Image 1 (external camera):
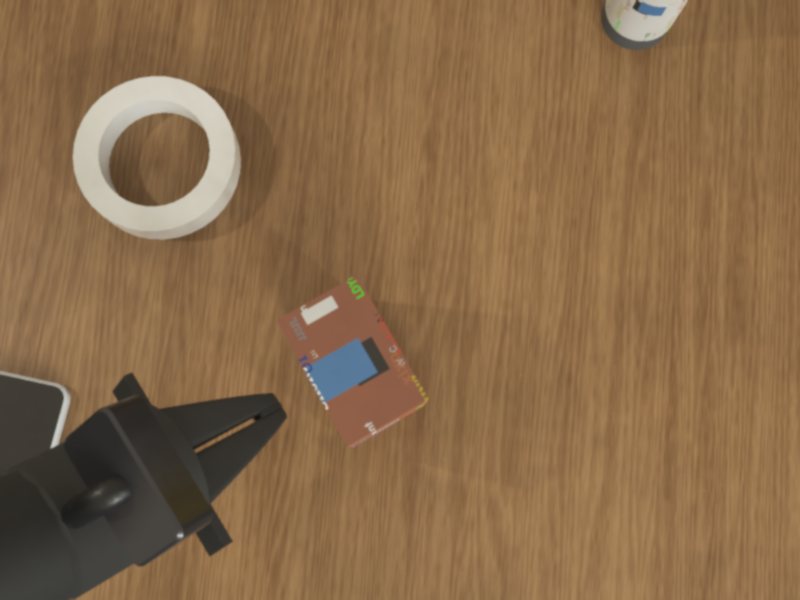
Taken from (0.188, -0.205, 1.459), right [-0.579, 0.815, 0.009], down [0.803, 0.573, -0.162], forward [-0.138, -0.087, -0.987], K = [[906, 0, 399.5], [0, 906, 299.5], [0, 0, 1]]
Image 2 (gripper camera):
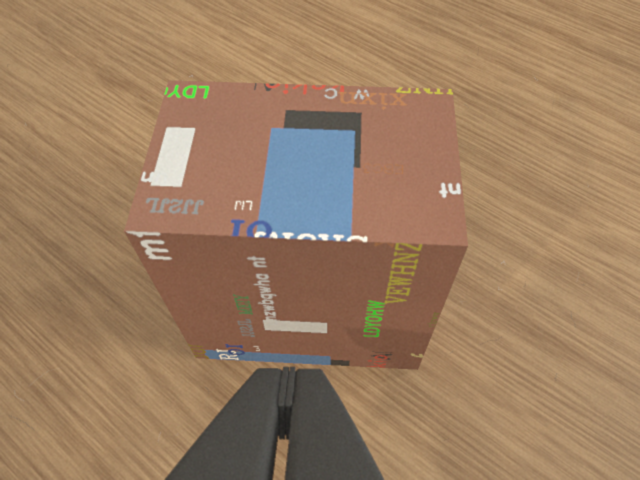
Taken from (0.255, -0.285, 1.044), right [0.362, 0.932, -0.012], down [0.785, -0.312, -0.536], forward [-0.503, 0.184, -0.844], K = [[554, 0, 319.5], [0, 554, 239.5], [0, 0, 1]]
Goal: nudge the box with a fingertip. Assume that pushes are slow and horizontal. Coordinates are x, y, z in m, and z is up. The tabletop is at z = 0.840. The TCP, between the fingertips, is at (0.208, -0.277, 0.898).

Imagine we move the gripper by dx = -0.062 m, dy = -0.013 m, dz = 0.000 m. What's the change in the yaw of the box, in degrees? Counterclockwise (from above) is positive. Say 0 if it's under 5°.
-28

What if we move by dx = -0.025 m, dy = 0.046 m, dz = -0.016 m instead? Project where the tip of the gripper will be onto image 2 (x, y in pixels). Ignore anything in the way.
(400, 278)

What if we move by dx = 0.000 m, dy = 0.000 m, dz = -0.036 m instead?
(296, 418)

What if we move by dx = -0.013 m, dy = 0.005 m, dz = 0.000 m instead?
(292, 335)
